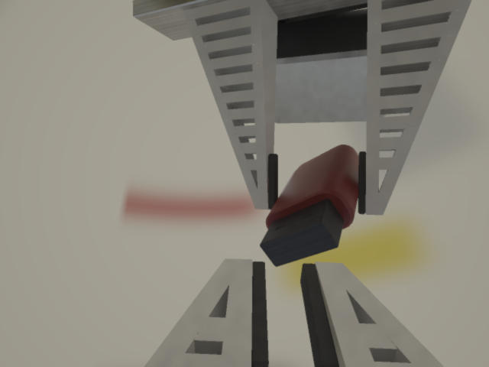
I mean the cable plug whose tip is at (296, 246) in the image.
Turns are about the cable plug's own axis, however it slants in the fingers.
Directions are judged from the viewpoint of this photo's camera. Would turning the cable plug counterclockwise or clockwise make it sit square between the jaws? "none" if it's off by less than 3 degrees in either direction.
Clockwise
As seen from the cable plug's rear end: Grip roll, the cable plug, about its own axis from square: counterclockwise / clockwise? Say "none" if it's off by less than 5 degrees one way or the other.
Clockwise
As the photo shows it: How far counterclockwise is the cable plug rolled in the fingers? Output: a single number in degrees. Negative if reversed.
28
